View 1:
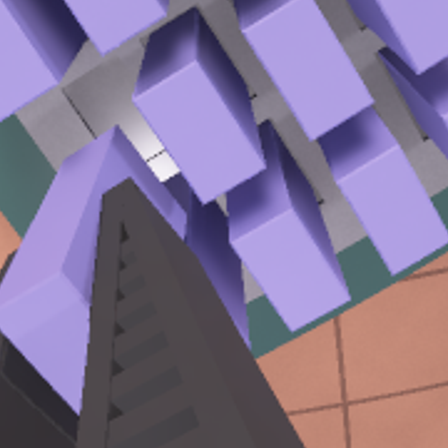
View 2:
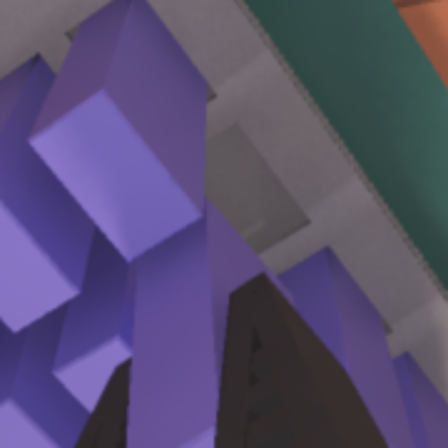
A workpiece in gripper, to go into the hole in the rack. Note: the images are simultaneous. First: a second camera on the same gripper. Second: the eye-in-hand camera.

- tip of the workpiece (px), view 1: (126, 186)
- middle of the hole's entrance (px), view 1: (119, 116)
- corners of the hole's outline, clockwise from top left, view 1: (60, 89), (116, 53), (177, 143), (121, 177)
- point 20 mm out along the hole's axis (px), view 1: (109, 150)
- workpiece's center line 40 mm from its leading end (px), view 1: (88, 314)
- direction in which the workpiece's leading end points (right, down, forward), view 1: [0.10, -0.25, 0.96]
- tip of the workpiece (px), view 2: (217, 267)
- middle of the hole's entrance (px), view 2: (240, 195)
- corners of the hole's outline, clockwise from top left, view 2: (167, 166), (236, 121), (311, 222), (244, 263)
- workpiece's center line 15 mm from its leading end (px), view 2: (221, 326)
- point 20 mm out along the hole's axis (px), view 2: (243, 255)
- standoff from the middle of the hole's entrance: 29 mm
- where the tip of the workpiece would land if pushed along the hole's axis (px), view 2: (217, 177)
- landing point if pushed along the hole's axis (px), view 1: (137, 132)
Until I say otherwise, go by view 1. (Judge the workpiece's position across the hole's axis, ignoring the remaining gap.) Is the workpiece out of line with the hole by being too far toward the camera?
No
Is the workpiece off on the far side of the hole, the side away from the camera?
Yes
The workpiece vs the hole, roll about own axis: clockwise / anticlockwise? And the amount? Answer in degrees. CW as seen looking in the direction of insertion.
anticlockwise, 3°
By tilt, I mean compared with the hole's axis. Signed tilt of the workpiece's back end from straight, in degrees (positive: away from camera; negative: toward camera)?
+2°
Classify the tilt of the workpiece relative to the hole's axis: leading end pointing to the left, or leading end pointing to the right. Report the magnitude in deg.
right, 2°
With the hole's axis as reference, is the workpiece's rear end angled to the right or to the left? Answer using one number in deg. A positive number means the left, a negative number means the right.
2
